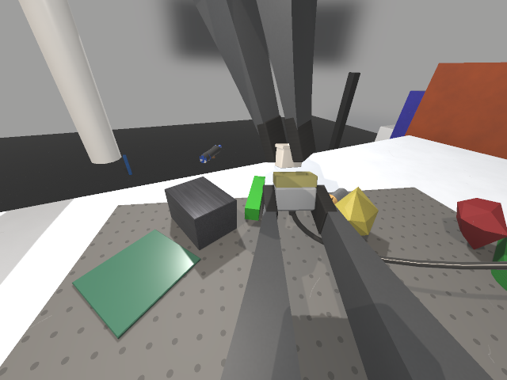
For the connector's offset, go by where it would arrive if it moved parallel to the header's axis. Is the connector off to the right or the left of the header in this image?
The left

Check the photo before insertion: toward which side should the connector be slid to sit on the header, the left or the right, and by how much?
The right, 5 mm

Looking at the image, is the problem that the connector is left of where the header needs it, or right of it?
It's left of it.

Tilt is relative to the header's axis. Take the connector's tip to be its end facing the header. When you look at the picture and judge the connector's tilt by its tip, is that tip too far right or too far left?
The tip is too far left.

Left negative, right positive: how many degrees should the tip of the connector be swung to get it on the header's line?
5.4°

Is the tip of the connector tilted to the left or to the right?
The tip is tilted to the left.

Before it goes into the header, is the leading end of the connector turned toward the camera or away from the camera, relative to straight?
away
